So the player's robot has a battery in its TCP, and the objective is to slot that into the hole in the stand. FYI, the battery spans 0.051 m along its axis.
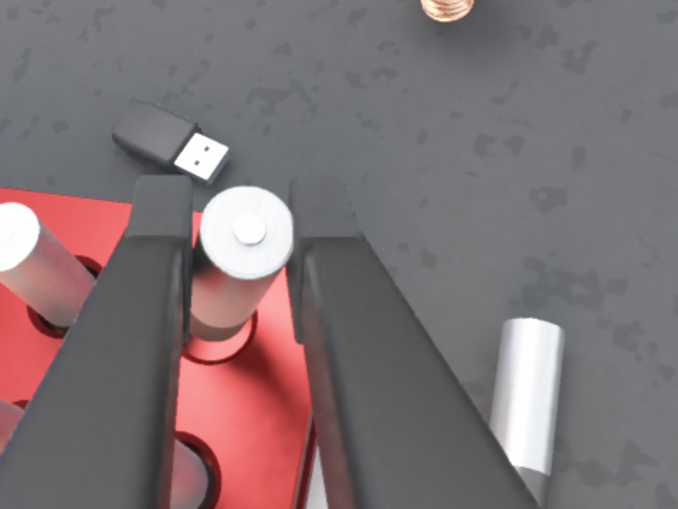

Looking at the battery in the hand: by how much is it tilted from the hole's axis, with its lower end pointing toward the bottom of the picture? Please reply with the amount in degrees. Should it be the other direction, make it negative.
-7
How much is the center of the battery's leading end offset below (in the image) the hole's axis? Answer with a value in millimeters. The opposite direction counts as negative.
2.0
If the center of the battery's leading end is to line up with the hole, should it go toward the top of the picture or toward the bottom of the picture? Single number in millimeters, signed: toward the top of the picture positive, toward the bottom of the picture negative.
2.0
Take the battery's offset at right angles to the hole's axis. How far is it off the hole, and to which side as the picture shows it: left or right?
3.2 mm to the right
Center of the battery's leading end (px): (213, 307)
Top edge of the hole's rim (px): (211, 282)
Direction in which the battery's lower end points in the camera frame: [-0.11, 0.33, 0.94]
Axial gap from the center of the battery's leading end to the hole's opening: 12.7 mm
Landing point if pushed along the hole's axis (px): (226, 327)
